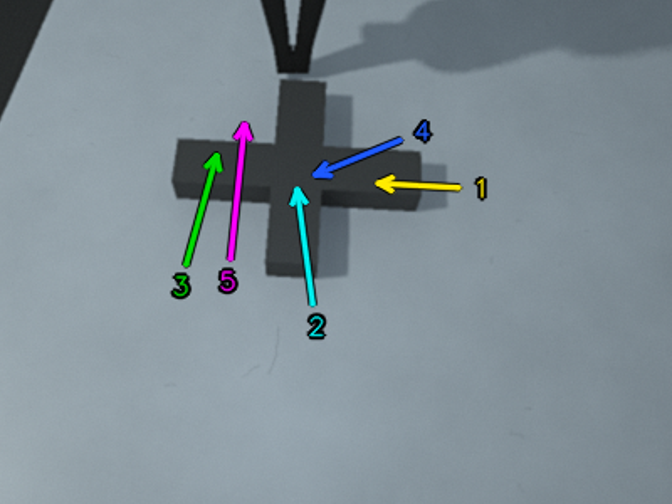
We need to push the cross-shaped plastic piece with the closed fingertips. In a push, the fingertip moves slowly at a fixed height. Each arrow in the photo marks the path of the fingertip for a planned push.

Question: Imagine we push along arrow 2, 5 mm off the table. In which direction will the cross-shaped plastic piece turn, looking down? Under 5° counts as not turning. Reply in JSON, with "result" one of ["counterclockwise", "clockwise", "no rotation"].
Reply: {"result": "no rotation"}
